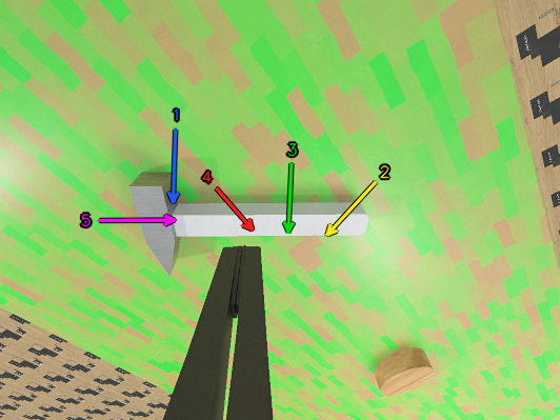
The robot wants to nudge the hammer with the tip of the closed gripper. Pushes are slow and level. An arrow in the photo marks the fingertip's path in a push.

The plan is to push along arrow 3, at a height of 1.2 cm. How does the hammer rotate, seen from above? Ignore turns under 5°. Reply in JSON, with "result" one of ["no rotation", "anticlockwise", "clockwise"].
{"result": "clockwise"}
